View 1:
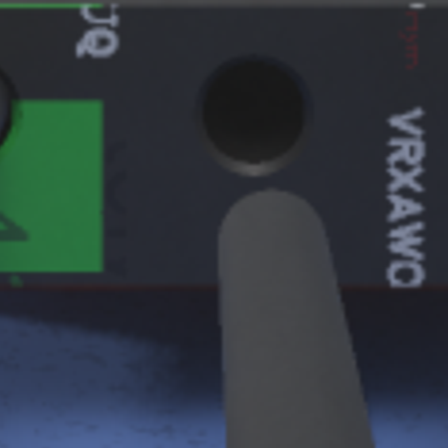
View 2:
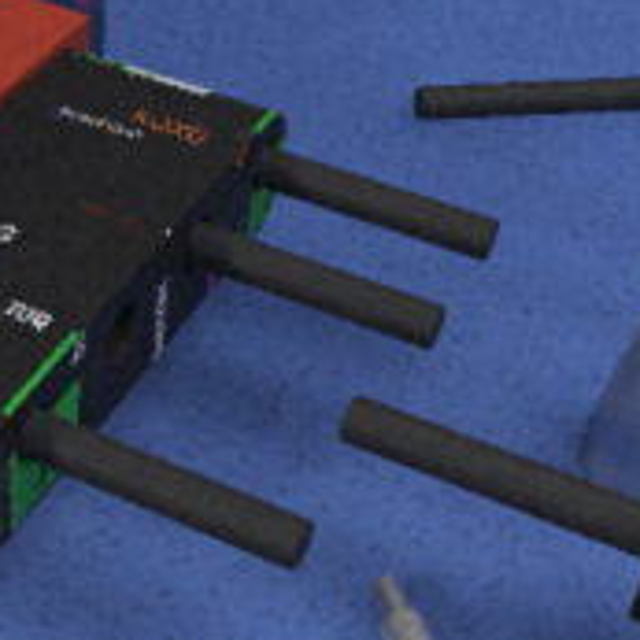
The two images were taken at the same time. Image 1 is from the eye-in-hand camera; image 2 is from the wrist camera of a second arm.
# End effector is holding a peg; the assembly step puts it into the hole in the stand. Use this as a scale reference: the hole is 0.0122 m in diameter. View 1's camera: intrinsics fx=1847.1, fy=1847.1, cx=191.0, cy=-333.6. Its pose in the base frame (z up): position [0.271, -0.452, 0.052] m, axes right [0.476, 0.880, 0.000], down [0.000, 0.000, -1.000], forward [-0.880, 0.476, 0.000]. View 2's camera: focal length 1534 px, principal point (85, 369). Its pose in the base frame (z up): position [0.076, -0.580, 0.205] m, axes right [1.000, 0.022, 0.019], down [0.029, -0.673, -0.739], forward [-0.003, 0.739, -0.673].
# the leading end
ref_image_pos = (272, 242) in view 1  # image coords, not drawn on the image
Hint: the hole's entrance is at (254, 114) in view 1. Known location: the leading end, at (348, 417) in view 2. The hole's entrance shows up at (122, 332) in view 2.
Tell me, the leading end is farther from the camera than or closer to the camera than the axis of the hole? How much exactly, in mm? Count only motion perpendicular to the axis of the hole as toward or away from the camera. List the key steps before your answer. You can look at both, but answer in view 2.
View 2: leading end at (348, 417), hole at (122, 332)
View 1: leading end at (272, 242), hole at (254, 114)
Let g be the gap along the axis, d the offset away from view 2's camera, and s the offset downward in view 2
s ≈ -0.2 mm
In view 2 it looks 46.7 mm out along the axis: 0.94 g + 0.34 d = 46.7
In view 1 it looks 11.5 mm out along the axis: 0.24 g + 0.77 d + 0.6 s = 11.5
Solving: g = 49.8 mm, d = -0.4 mm
=> 0.4 mm closer
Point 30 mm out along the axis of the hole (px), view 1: (264, 186)
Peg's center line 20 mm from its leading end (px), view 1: (282, 319)
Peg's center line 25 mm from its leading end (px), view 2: (471, 464)
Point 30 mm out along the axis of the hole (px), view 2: (255, 383)
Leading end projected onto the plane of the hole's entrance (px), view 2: (122, 331)
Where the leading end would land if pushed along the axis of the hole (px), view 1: (253, 111)
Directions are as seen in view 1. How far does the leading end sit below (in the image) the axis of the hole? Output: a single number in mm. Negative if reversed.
-0.4
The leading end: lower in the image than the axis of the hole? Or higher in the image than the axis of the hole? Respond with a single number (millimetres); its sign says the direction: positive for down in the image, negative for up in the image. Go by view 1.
-0.4
